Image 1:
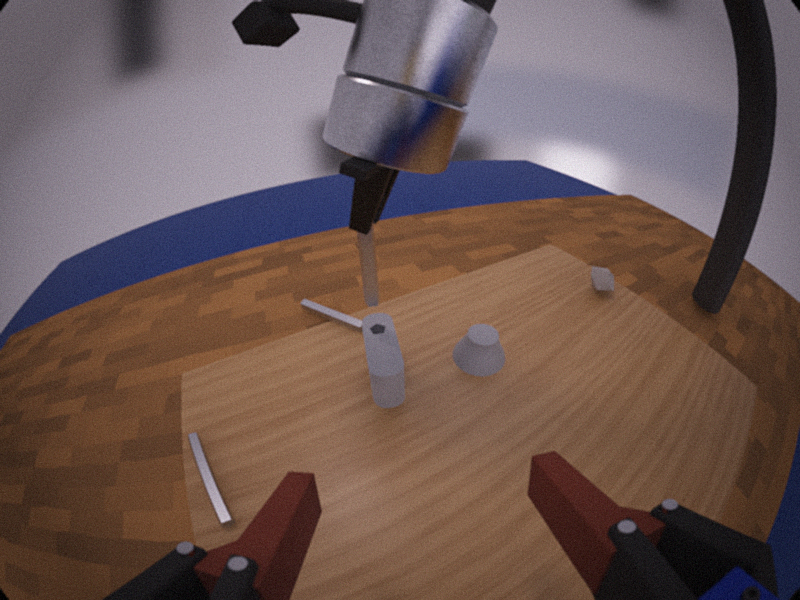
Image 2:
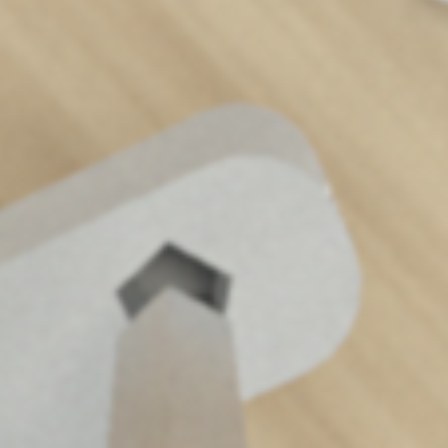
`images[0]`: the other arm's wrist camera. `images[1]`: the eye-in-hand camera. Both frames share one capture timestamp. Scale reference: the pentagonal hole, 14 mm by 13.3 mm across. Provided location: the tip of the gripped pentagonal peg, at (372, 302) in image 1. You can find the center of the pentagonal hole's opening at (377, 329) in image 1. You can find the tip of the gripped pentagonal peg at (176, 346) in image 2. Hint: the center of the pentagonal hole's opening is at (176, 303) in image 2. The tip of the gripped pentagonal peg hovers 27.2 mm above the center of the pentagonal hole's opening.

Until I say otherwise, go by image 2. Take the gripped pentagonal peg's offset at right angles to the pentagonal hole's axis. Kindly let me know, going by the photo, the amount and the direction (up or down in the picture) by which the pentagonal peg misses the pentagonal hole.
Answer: Up, 2 mm
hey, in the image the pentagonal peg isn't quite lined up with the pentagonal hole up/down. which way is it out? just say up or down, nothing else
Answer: up
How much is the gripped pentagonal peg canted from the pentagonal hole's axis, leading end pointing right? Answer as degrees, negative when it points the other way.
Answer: 0
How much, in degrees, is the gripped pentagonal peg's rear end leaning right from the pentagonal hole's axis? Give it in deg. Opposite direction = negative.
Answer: 0
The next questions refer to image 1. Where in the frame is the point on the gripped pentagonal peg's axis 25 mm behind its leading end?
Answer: (369, 275)
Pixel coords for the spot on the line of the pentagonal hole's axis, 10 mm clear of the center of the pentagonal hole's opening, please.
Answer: (376, 319)
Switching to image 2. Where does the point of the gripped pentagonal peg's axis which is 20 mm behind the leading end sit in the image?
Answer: (177, 400)
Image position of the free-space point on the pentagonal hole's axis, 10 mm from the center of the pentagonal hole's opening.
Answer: (176, 324)
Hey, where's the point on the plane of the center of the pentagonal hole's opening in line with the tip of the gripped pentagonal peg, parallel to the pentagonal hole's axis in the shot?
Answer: (175, 285)
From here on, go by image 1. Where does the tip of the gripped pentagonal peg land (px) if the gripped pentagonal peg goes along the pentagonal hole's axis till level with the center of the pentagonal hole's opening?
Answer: (375, 328)
